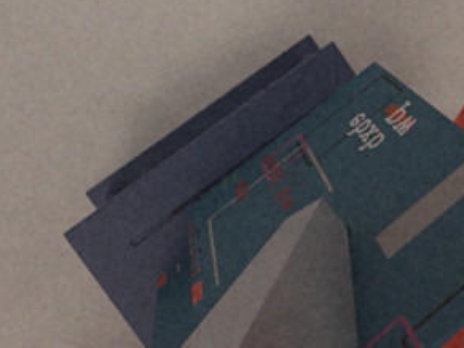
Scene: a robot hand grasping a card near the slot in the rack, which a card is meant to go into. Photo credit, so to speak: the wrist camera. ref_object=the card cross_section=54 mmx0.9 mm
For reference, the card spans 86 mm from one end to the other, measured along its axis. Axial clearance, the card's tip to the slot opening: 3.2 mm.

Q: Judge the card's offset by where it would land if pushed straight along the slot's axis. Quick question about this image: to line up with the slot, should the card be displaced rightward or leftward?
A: It should be displaced leftward.
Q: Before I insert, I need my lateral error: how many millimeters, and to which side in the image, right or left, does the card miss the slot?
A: 11 mm, right
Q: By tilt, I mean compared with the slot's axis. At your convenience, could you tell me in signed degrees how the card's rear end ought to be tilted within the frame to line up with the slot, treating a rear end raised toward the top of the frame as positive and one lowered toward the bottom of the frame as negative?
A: +8°
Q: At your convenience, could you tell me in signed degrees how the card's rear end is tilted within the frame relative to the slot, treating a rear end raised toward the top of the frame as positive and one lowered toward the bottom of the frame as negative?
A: -8°
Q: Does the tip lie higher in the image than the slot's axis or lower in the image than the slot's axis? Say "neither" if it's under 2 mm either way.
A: higher
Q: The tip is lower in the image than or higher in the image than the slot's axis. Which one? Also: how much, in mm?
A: 8 mm higher
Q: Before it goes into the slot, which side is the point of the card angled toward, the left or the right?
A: It's angled toward the left.
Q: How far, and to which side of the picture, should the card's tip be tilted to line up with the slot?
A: 2° to the right
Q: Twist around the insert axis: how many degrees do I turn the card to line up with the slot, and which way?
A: 3°, clockwise
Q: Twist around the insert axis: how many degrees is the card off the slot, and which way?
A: 3°, counterclockwise
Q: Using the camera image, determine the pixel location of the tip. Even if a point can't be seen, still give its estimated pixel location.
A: [284, 134]
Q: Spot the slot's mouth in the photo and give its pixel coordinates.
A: [233, 169]
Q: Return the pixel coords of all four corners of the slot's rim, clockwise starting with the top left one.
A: [132, 240], [325, 98], [328, 103], [136, 246]
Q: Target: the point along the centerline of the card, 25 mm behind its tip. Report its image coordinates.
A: [304, 175]
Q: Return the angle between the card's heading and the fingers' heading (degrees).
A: 17
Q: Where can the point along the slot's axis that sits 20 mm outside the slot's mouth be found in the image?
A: [239, 192]
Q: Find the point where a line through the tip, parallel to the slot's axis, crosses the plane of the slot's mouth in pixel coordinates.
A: [282, 132]
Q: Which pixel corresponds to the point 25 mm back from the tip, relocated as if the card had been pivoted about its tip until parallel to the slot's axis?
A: [300, 158]
